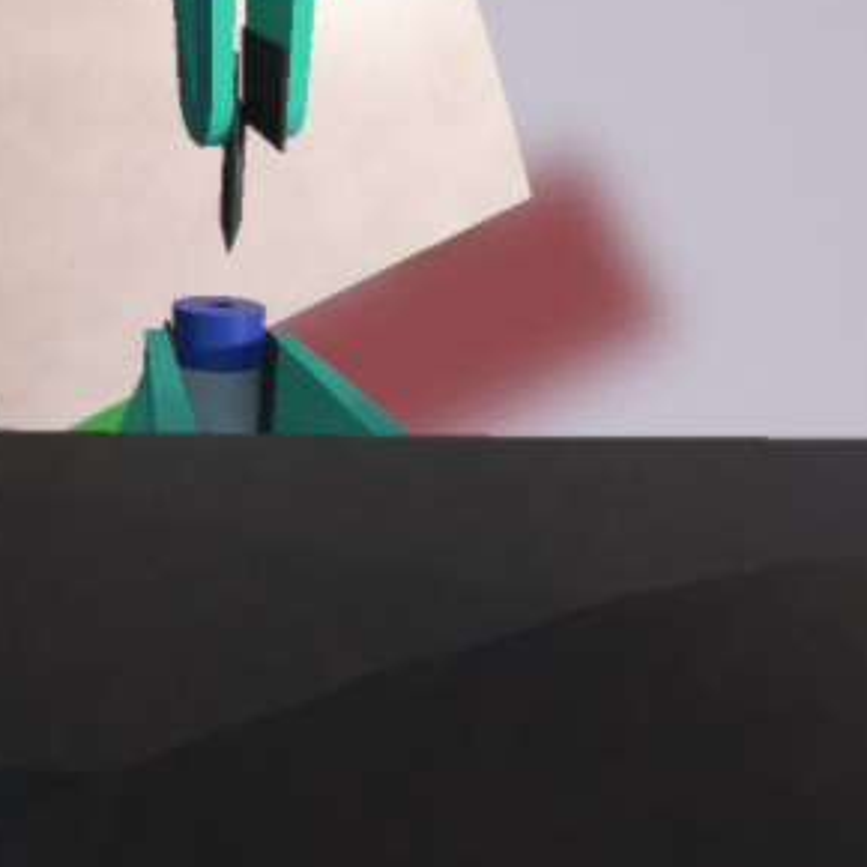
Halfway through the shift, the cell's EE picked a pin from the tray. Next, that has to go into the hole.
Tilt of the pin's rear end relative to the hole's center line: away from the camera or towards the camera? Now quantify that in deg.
Unclear from this view: probably between 5° towards and 27° away. I'd look again from closer, or from another side.
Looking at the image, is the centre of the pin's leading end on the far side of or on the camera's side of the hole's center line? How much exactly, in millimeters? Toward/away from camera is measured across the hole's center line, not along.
Can't tell exactly from this view: somewhere between 6.0 mm to the camera's side and 6.0 mm to the far side. A closer look or another angle would help.
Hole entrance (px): (219, 304)
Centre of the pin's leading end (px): (228, 253)
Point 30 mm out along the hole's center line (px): (227, 133)
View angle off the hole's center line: 78°
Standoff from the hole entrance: 9.2 mm
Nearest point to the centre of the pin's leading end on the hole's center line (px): (221, 253)
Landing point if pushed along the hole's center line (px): (225, 304)
